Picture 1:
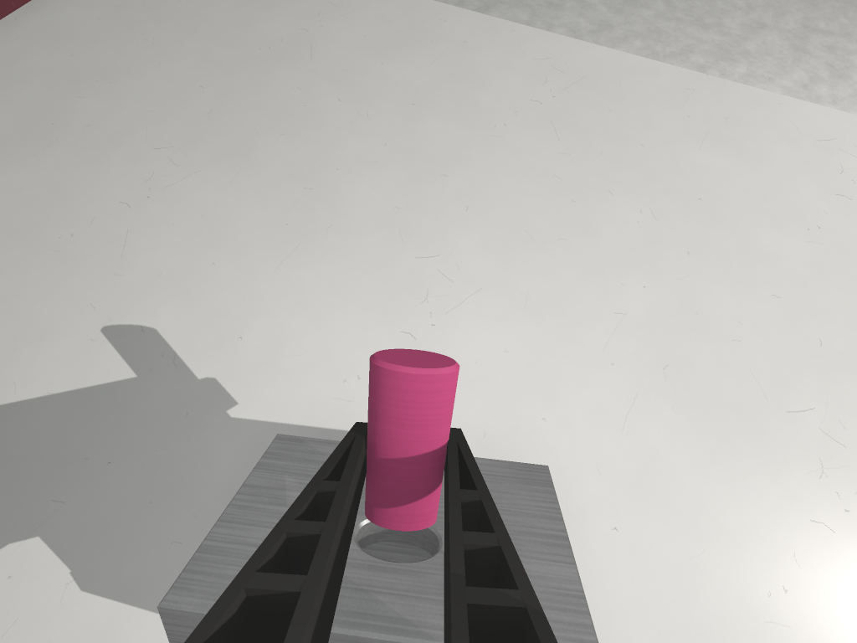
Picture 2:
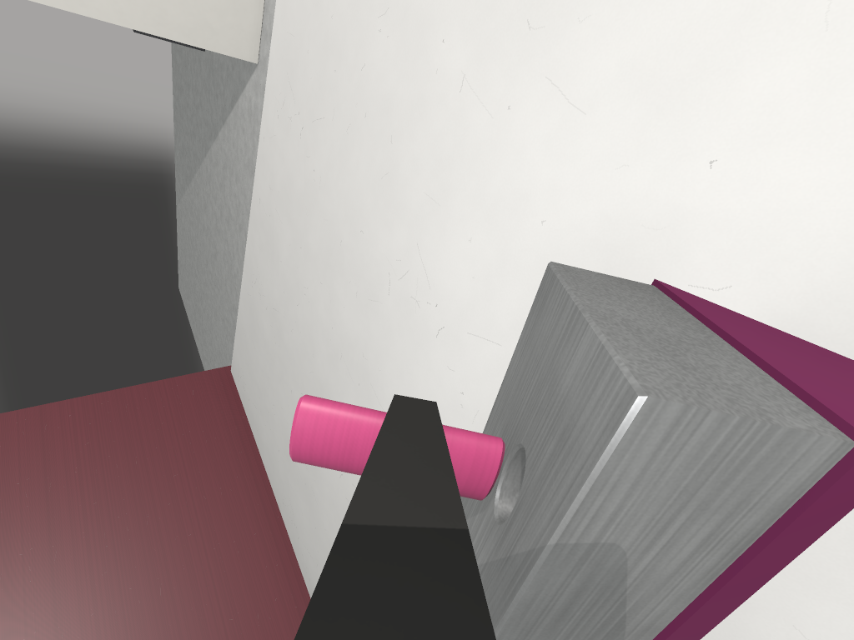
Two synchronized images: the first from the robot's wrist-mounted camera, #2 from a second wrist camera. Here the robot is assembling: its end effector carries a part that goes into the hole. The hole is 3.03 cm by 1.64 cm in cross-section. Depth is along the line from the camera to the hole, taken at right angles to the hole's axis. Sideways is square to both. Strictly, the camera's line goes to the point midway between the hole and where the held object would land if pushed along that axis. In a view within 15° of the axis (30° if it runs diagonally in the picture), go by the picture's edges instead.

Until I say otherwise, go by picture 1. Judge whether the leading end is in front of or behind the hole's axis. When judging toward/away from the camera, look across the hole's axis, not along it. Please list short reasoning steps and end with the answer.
Picture 1: leading end at (400, 516), hole at (398, 537)
Picture 2: leading end at (493, 470), hole at (508, 484)
Let g be the gap along the axis, d the offset away from picture 1's camera, and s the offset to the right in picture 1
s ≈ 0.5 mm
In picture 1 it looks 6.5 mm out along the axis: 0.6 g + 0.8 d = 6.5
In picture 2 it looks 5.6 mm out along the axis: 0.95 g + 0.23 d - 0.21 s = 5.6
Solving: g = 4.9 mm, d = 4.4 mm
Final answer: behind
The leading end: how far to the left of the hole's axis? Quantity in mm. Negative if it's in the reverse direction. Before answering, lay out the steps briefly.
Leading end at (400, 516), hole at (398, 537)
Gap along the axis ≈ 4.9 mm
Pushed straight in, it lands at (400, 526)
Its miss has a component of 1.4 px to the right
Scale that way ≈ 2.73 px/mm
Offset = 1.4 / 2.73 = 0.5 mm
Final answer: -0.5
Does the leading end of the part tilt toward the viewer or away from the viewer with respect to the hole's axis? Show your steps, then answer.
If it were straight, the part would be seen about 39° from end-on
It's seen about 37° from end-on
Its rear end leans 39 - 37 = 2° toward the viewer, so its leading end points away from the viewer
Final answer: away
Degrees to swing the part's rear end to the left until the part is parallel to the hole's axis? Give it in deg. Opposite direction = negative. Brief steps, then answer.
Leading end at (400, 516)
50 mm back along its center line: (410, 406)
If it were straight, that would be at (407, 403)
The difference has a component of 3.6 px to the right
At about 3.2 px/mm, that's 3.6 / 3.2 = 1.1 mm
Its rear end leans asin(1.1 / 50) = 1° that way, so its leading end points to the left
Final answer: 1
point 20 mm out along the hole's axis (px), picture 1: (400, 496)
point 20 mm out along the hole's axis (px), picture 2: (449, 471)
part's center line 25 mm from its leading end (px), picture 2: (421, 454)
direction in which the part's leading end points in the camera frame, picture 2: [0.97, 0.23, 0.06]
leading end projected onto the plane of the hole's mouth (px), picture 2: (507, 473)
